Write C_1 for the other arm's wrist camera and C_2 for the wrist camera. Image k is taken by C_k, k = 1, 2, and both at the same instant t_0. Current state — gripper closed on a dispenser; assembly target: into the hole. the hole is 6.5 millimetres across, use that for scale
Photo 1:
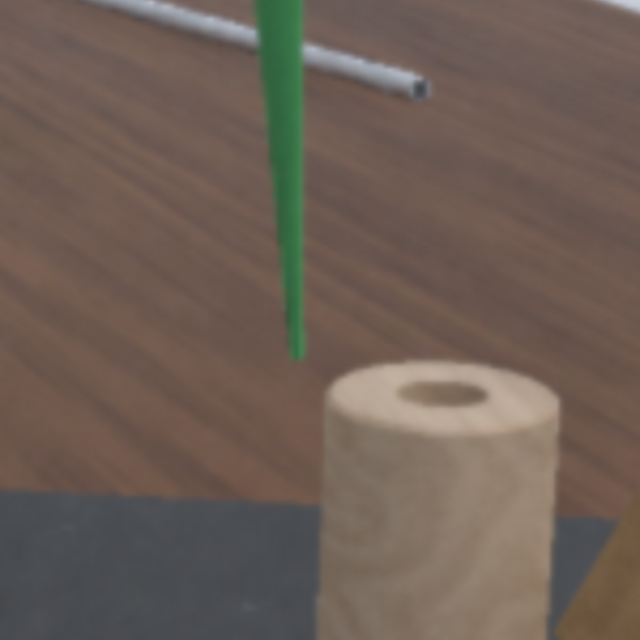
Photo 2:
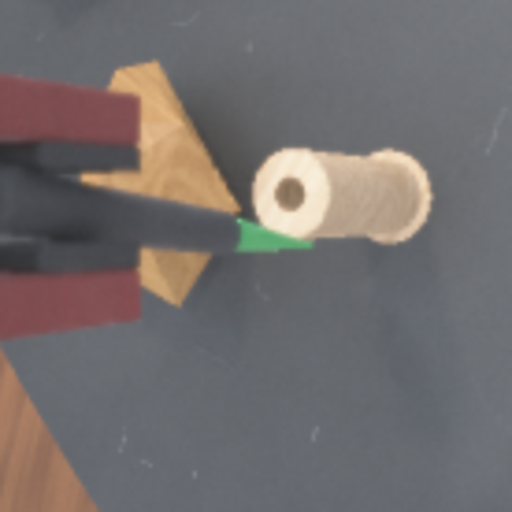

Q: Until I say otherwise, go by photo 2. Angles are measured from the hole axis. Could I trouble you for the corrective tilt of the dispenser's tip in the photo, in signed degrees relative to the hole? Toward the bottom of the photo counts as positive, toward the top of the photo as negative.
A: -4°
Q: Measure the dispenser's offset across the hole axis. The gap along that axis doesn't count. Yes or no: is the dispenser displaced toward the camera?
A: Yes
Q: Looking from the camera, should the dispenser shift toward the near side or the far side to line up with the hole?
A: Far side
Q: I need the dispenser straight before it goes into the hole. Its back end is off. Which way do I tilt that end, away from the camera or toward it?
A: Away from the camera.
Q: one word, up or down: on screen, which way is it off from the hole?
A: down
